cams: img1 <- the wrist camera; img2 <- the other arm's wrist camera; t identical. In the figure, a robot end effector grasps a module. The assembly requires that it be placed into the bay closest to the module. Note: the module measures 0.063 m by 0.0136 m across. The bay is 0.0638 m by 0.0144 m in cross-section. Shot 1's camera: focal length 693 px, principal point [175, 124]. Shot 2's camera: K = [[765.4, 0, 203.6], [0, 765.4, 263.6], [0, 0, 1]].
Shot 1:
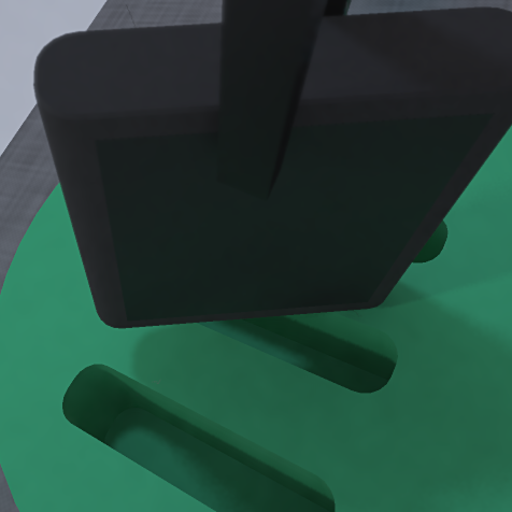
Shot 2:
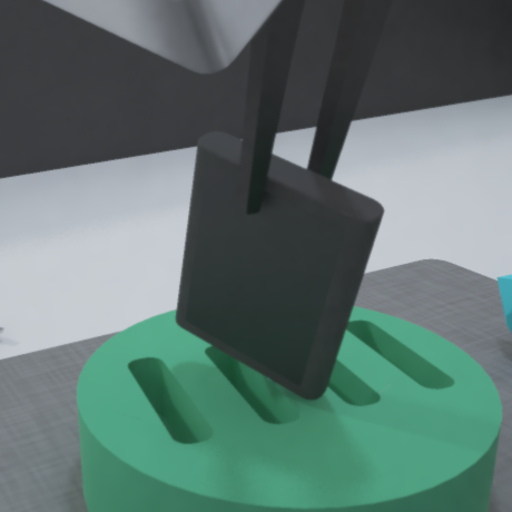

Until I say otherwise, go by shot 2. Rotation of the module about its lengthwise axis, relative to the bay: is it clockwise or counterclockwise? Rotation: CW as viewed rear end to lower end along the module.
Counterclockwise
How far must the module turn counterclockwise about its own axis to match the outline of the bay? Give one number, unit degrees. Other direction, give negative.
-35.2
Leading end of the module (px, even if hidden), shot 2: [248, 351]
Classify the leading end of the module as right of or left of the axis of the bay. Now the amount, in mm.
Left, 0.2 mm
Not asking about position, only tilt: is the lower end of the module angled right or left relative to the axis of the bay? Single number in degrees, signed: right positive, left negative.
-8.1
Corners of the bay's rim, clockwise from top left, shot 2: [200, 347], [232, 342], [306, 418], [268, 427]
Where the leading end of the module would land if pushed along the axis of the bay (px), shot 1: [253, 314]
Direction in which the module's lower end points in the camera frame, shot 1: [0.00, 0.56, 0.83]
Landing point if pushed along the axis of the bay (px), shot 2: [248, 379]
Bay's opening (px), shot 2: [248, 380]
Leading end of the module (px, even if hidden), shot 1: [242, 288]
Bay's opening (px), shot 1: [255, 314]
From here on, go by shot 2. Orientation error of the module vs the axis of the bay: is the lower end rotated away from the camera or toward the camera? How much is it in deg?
Away, 18.8°
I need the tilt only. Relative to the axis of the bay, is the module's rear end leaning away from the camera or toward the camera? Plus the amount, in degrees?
Toward, 18.8°
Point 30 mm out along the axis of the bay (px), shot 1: [222, 240]
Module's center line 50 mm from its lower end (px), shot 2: [271, 245]
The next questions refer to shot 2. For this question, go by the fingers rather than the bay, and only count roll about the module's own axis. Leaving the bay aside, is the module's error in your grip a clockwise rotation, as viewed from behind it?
No
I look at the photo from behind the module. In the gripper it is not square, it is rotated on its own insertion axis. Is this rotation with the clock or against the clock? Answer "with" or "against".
against
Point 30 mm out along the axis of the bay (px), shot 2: [250, 306]
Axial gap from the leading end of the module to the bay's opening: 11.5 mm
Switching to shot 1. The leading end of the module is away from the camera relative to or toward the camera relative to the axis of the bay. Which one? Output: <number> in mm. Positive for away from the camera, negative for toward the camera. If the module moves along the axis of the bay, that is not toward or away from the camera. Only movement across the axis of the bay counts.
0.2
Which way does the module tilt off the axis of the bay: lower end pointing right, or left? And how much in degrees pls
Left, 12.8°
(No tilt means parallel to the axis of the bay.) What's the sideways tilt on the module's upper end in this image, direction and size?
Right, 12.8°
